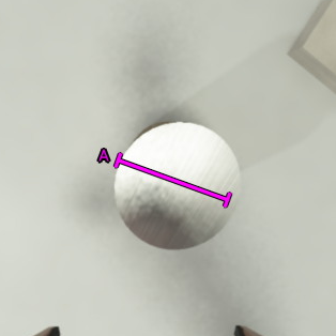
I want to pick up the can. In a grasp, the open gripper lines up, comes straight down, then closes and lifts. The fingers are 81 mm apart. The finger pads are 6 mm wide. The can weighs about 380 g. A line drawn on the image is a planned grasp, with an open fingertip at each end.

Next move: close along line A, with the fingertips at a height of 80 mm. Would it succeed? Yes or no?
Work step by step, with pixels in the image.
Open fingertips: [118, 160] and [227, 199]
Way in: clear.
The fingers overlap it by 30 mm from their tips.
Width at the pads: 73 mm
Once gripped, the pads press on it head-on.
Weight: about 380 g
Center of mass: [170, 176], 5 mm horizontally from the middle of where it's gripped
The pads can hold that.
Answer: Yes
